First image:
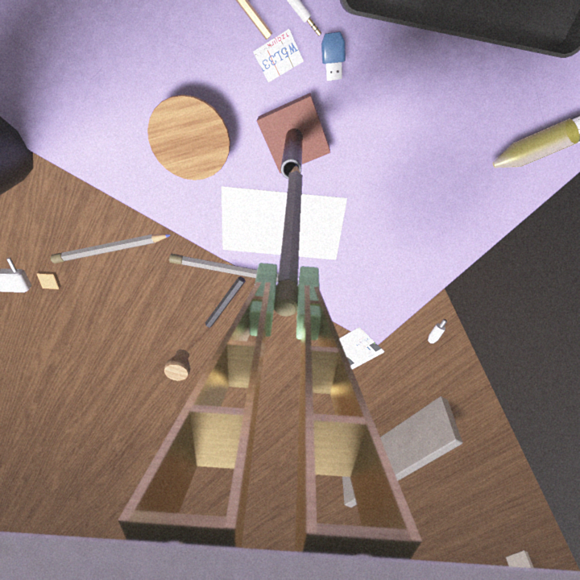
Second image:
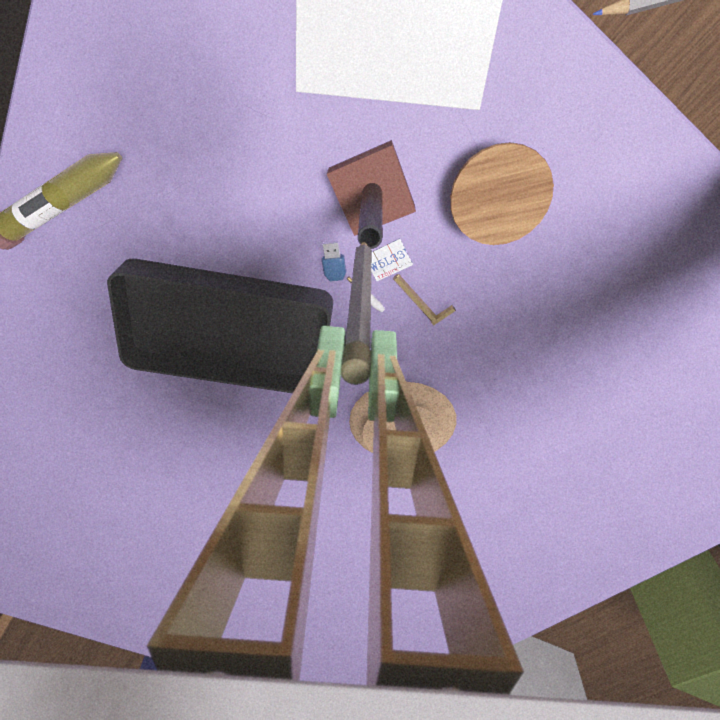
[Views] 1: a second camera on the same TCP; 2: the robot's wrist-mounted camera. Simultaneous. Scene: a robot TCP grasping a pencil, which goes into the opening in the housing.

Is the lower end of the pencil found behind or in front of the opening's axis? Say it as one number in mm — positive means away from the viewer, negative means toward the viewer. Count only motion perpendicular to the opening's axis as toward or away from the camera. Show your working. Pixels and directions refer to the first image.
The first image: leading end at (296, 165), opening at (291, 169)
The second image: leading end at (363, 242), opening at (370, 237)
Let g be the gap along the axis, d the offset away from the first image's camera, and s the offset to the right in the first image
s ≈ 3.2 mm
In the first image it looks -3.0 mm out along the axis: 0.33 g + 0.94 d - 0.02 s = -3.0
In the second image it looks 2.9 mm out along the axis: 0.38 g - 0.92 d - 0.04 s = 2.9
Solving: g = 0.2 mm, d = -3.2 mm
=> -3.2

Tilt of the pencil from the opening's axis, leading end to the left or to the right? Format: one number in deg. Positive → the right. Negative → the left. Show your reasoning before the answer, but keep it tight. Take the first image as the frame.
Leading end at (296, 165)
50 mm back along its center line: (293, 202)
If it were straight, that would be at (294, 195)
The difference has a component of 0.1 px to the left
At about 1.74 px/mm, that's 0.1 / 1.74 = 0.1 mm
Its back end leans asin(0.1 / 50) = 0° that way
=> 0

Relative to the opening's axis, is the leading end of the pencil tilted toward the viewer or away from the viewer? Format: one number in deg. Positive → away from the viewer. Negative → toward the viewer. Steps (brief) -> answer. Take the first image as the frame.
If it were straight, the pencil would be seen about 19° from end-on
It's seen about 24° from end-on
Its back end leans 24 - 19 = 5° away from the viewer, so its leading end points toward the viewer
=> -5
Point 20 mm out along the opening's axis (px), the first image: (290, 180)
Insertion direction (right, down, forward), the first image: [0.04, -0.59, 0.80]
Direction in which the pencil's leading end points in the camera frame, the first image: [0.04, -0.66, 0.75]
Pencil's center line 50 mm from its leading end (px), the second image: (361, 274)
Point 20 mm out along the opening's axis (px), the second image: (369, 252)
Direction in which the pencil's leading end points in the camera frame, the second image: [0.03, -0.52, 0.86]
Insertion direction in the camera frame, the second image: [0.04, -0.59, 0.80]
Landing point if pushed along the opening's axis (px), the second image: (363, 242)
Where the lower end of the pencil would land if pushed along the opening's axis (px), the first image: (296, 165)

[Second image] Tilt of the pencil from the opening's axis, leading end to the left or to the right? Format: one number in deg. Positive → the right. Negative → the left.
0
